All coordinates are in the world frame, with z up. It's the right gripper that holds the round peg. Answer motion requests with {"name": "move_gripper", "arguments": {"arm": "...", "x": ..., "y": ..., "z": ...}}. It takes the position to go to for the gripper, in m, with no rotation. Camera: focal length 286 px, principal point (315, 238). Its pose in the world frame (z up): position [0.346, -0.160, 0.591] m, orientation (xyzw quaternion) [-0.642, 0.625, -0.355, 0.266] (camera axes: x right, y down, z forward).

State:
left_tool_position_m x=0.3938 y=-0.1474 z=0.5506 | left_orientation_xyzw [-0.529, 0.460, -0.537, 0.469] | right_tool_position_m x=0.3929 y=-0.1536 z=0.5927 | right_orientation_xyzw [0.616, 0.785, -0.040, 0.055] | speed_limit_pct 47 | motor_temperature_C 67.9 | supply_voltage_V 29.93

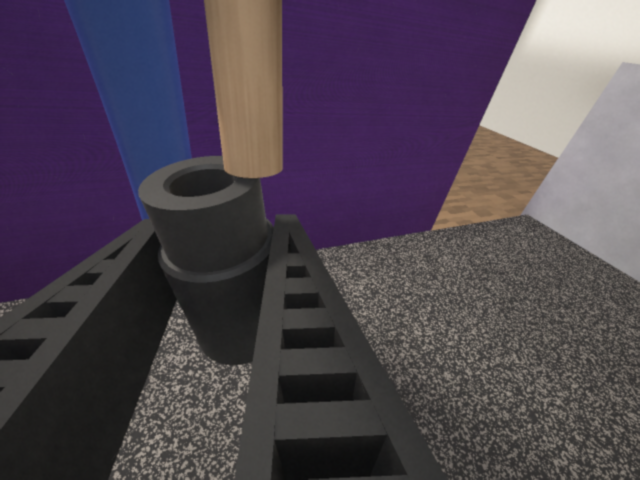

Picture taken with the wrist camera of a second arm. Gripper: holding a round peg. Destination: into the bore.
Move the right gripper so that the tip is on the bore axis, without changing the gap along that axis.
{"name": "move_gripper", "arguments": {"arm": "right", "x": 0.3906, "y": -0.1453, "z": 0.5915}}

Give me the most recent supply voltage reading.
29.93 V

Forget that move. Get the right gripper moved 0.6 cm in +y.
{"name": "move_gripper", "arguments": {"arm": "right", "x": 0.3929, "y": -0.1476, "z": 0.5927}}
